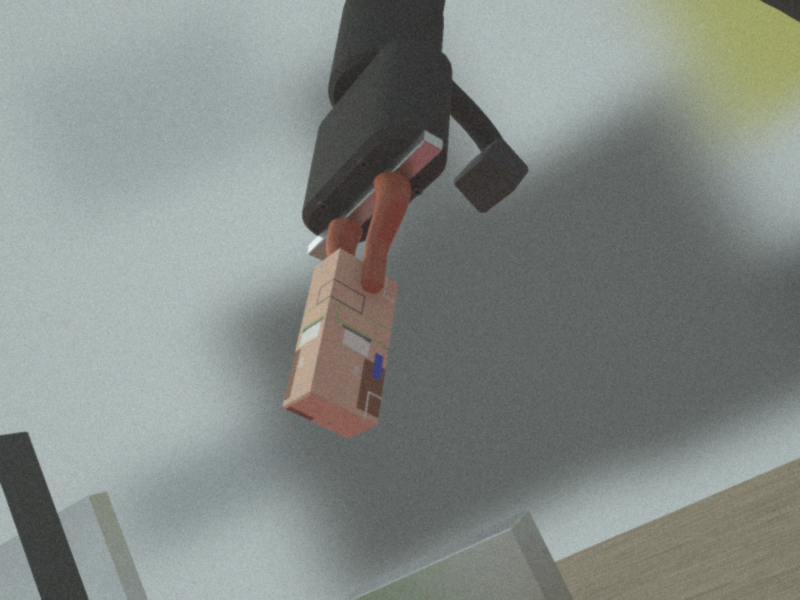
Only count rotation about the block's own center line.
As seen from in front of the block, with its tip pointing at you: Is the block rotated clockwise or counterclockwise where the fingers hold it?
clockwise
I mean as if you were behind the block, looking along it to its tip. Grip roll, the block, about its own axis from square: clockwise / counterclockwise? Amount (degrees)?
counterclockwise, 6.0 deg
